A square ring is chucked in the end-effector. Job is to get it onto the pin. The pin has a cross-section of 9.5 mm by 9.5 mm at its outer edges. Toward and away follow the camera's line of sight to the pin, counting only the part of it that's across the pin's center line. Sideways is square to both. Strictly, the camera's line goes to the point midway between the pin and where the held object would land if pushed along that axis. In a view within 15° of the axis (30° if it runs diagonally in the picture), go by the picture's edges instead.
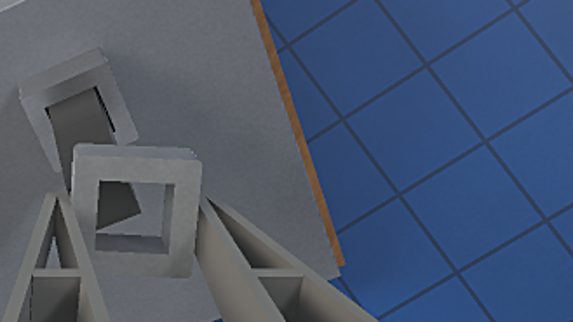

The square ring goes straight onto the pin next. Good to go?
Not yet. Swing the square ring's back end 16 degrees farther from the camera, pivoting on its leading end. Twist it 26 degrees counterclockwise, as seen from its back end. Shift the square ring 3.6 mm left and 2.9 mm farther from the camera. Then push it straight on.
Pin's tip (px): (104, 201)
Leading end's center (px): (128, 201)
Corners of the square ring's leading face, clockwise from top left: (73, 142), (193, 147), (182, 259), (67, 253)
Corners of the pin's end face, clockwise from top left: (66, 189), (121, 167), (141, 213), (87, 234)
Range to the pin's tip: 15.0 cm
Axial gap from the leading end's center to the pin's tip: 6.9 mm
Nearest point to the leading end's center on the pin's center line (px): (110, 223)
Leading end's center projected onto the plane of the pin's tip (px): (121, 180)
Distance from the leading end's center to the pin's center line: 4.6 mm
